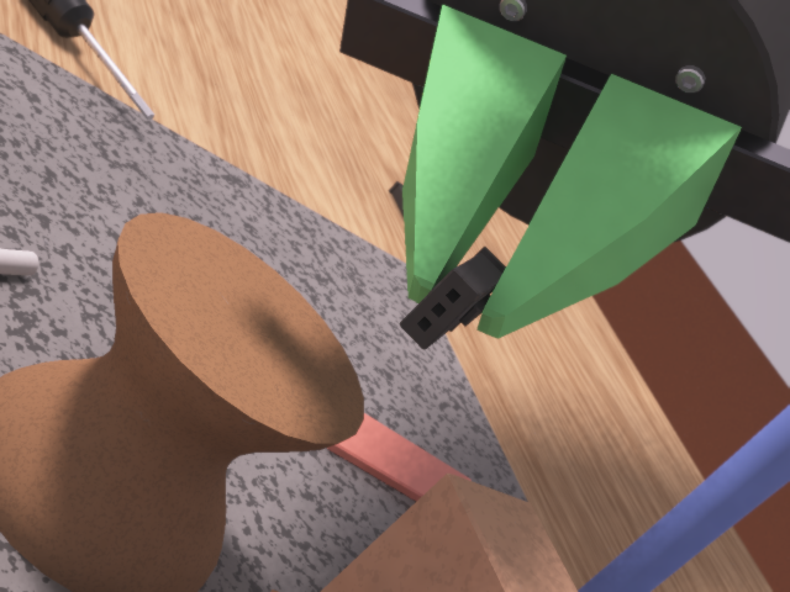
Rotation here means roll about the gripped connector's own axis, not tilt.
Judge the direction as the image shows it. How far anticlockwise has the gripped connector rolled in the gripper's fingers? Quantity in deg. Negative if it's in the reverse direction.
-22
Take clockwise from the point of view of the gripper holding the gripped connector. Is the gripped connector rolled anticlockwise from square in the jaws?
yes
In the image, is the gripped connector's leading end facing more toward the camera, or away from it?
toward
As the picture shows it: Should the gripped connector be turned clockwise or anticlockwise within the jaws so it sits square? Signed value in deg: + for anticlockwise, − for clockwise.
22
